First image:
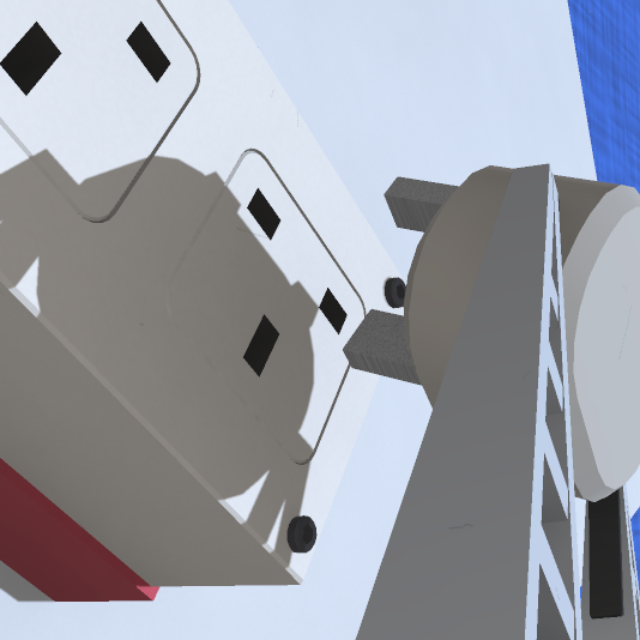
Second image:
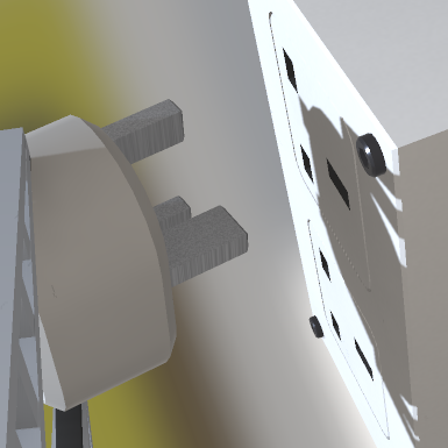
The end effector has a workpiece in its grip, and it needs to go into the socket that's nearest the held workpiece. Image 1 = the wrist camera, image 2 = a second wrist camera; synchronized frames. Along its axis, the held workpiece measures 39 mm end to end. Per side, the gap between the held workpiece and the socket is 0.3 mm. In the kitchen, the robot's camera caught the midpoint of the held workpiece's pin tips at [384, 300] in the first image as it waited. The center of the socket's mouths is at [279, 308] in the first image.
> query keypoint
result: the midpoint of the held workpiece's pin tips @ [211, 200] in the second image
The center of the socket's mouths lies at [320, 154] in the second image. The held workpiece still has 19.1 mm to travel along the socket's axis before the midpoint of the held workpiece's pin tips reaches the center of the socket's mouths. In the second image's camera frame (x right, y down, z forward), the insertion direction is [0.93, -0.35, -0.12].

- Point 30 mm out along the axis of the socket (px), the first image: [452, 287]
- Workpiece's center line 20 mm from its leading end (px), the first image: [504, 326]
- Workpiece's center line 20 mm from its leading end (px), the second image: [104, 248]
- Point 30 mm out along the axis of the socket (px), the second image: [148, 219]
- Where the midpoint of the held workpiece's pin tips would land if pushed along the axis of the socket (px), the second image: [322, 158]
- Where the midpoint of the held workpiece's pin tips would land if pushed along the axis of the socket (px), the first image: [277, 313]
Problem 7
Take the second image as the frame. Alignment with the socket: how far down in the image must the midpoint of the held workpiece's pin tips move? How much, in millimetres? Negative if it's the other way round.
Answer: -1
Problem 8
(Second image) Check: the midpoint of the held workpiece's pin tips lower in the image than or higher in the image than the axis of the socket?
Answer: Lower
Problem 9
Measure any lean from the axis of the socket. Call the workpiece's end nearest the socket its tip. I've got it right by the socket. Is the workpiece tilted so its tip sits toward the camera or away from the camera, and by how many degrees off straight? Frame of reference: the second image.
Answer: Tip away from the camera, 16°
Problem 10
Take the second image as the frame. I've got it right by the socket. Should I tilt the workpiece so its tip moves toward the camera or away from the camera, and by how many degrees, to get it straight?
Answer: Tip toward the camera, 16°
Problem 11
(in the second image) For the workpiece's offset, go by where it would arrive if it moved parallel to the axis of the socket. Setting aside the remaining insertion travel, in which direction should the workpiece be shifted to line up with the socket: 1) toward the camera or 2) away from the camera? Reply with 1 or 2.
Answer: 2
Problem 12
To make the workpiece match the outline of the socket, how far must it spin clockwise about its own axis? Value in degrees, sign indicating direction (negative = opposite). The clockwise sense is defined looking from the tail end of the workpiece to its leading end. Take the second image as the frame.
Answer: -1
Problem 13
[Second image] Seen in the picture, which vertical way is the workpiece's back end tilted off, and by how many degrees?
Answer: Down, 4°
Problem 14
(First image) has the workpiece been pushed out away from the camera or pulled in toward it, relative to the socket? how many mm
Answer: pulled in toward the camera, 1 mm
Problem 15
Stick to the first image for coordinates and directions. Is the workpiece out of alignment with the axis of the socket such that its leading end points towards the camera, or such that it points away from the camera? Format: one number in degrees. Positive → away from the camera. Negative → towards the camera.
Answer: 4
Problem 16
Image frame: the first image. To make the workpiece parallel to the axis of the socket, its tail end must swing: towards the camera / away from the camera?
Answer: Away
